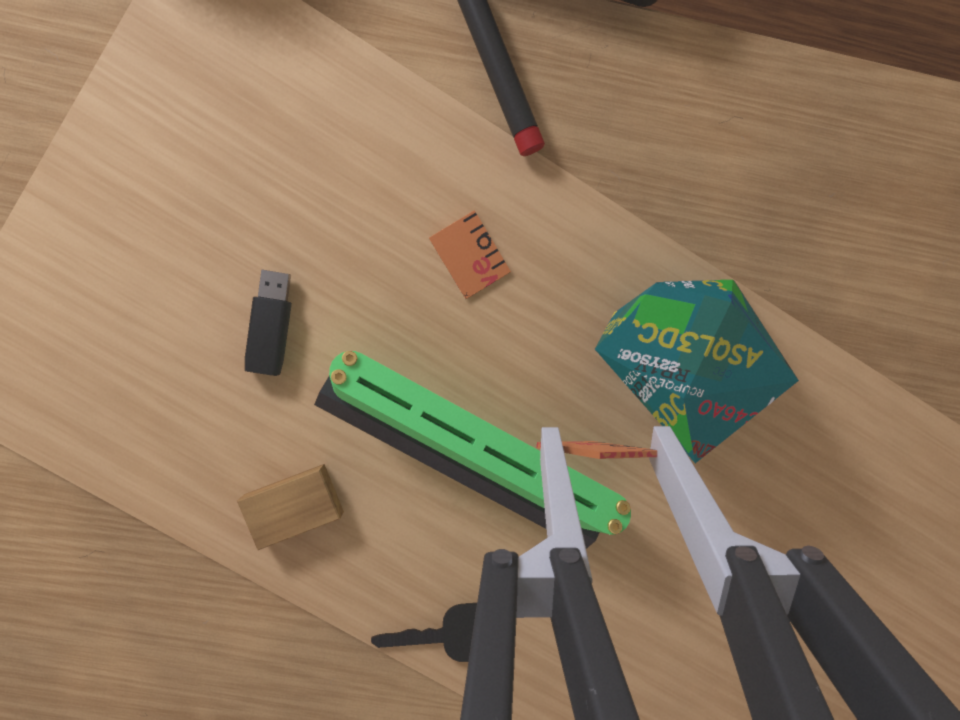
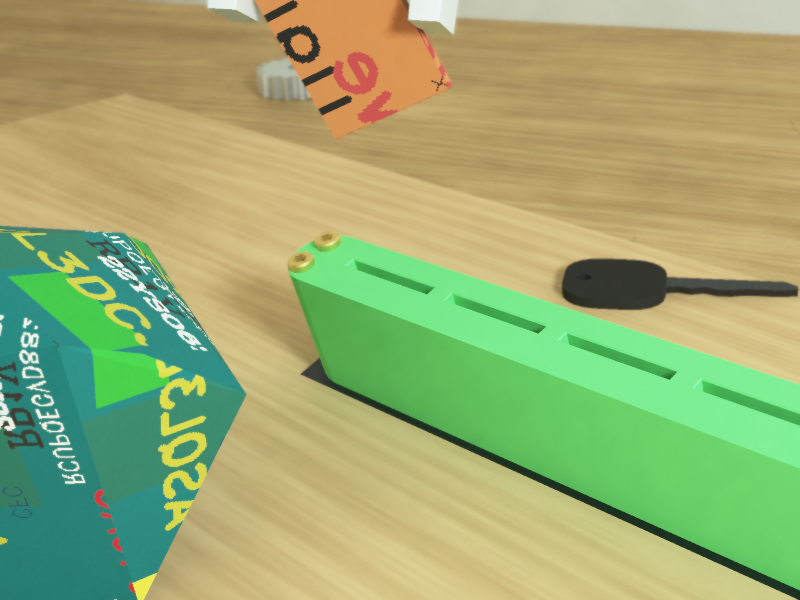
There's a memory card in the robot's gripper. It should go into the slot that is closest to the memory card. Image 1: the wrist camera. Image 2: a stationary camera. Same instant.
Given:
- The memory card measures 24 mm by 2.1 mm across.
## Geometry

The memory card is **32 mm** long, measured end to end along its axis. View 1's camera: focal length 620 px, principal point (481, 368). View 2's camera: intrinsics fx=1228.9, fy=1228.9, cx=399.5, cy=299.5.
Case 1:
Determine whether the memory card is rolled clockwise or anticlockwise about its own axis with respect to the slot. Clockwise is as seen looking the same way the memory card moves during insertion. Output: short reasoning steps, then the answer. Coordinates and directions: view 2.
Across its leading end, its midline runs from (337, 137) to (450, 86)
Matched to the slot, that would run from (354, 122) to (434, 102)
So it's rolled about 28° anticlockwise
Answer: Anticlockwise
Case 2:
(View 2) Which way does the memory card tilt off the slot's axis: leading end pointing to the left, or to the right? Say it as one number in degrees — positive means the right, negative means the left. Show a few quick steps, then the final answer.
Leading end at (392, 112)
20 mm back along its center line: (335, 11)
If it were straight, that would be at (363, 7)
The difference has a component of 28.7 px to the left
At about 5.97 px/mm, that's 28.7 / 5.97 = 4.8 mm
Its back end leans asin(4.8 / 20) = 14° that way, so its leading end points to the right
Answer: 14
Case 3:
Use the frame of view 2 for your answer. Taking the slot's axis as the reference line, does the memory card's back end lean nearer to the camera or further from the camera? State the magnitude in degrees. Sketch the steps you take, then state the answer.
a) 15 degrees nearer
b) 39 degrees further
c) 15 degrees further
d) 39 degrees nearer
If it were straight, the memory card would be seen about 64° from end-on
It's seen about 79° from end-on
Its back end leans 79 - 64 = 15° further from the camera, so its leading end points nearer to the camera
Answer: c
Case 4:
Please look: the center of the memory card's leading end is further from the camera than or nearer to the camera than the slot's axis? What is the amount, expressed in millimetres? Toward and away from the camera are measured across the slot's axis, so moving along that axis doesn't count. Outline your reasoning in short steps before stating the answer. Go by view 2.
View 2: leading end at (392, 112), slot at (493, 312)
View 1: leading end at (565, 444), slot at (510, 461)
Let g be the gap along the axis, d the offset away from view 2's camera, and s the offset to the right in view 2
s ≈ -8.6 mm
In view 2 it looks 38.0 mm out along the axis: 0.8 g + 0.6 d + 0.01 s = 38.0
In view 1 it looks -3.9 mm across the axis (down is positive): 0.96 d + 0.27 s = -3.9
Solving: g = 48.8 mm, d = -1.6 mm
Answer: Nearer, 1.6 mm
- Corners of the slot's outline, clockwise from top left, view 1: (486, 445), (537, 473), (534, 478), (483, 450)
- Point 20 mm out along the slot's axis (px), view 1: (523, 460)
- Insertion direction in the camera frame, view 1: [-0.19, 0.17, 0.97]
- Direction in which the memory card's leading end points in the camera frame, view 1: [-0.49, 0.01, 0.87]
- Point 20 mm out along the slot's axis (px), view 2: (472, 229)
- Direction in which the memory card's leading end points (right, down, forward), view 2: [0.48, 0.81, 0.33]
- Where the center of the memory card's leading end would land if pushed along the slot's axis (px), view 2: (452, 328)
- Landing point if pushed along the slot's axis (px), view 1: (527, 450)
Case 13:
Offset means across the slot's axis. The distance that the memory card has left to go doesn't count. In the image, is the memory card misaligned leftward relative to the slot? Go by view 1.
No
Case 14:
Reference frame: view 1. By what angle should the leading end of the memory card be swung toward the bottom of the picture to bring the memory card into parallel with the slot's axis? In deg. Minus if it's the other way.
8
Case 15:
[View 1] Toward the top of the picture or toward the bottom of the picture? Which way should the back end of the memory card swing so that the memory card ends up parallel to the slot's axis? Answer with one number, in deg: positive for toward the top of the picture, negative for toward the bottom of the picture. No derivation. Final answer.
8
